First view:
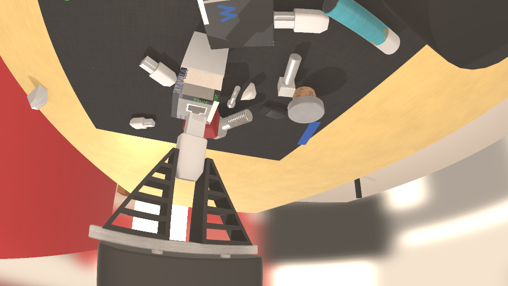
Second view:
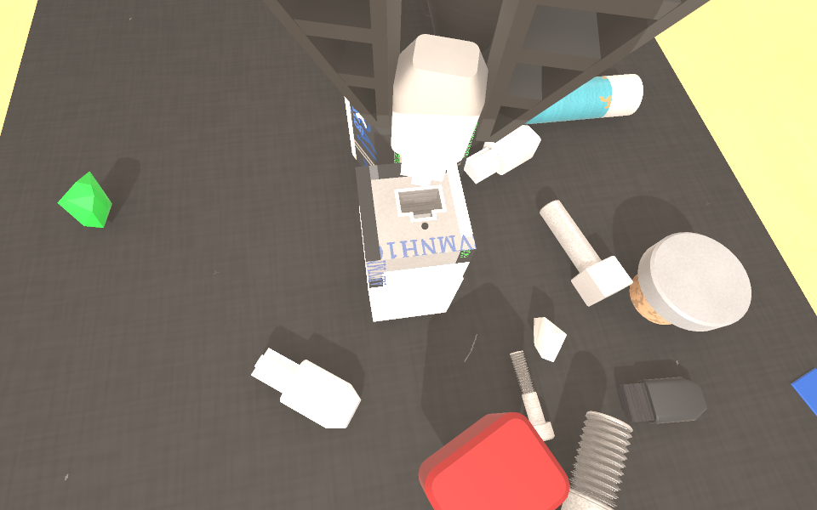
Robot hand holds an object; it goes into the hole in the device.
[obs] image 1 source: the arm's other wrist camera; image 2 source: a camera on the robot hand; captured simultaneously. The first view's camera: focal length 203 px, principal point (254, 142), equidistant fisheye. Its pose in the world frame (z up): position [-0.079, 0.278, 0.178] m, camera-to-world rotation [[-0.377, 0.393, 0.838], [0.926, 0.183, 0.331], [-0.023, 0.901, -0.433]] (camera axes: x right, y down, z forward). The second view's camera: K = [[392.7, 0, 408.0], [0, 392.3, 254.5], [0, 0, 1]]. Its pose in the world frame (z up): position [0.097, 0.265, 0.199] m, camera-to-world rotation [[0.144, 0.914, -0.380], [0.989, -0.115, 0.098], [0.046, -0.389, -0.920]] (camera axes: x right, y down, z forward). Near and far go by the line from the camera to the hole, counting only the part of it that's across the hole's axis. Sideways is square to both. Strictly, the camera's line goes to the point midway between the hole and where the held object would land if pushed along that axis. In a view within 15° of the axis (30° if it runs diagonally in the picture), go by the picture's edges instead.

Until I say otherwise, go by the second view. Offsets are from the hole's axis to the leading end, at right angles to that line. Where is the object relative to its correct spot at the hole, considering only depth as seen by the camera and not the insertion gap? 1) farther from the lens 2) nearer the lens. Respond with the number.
1
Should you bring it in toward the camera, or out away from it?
In toward the camera
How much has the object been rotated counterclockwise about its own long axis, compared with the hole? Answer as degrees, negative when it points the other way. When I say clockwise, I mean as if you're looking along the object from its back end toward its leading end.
-16
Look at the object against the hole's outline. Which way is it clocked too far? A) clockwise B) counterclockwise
A
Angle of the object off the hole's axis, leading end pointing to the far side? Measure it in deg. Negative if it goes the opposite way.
7
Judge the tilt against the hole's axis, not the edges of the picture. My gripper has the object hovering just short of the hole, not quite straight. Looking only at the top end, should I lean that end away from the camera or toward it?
Away from the camera.
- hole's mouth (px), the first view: (196, 109)
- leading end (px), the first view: (196, 116)
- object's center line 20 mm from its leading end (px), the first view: (191, 145)
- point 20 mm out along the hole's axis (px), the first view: (191, 134)
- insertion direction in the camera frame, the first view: [0.02, -0.90, 0.43]
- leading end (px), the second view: (422, 167)
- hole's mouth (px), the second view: (420, 200)
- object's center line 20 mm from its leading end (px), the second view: (431, 126)
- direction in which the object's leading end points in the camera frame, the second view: [-0.06, 0.26, 0.96]
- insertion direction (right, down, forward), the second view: [-0.05, 0.39, 0.92]
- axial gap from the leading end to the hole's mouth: 0.0087 m
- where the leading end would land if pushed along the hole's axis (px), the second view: (420, 185)
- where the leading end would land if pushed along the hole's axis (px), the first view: (198, 105)
